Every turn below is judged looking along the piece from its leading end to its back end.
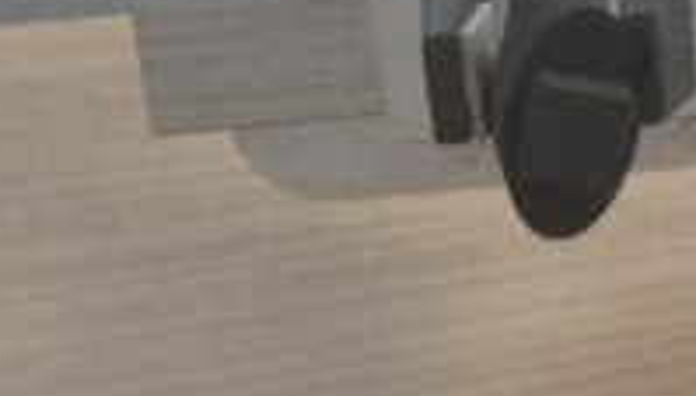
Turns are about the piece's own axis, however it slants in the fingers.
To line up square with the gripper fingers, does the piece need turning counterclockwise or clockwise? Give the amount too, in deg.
17.8 degrees counterclockwise
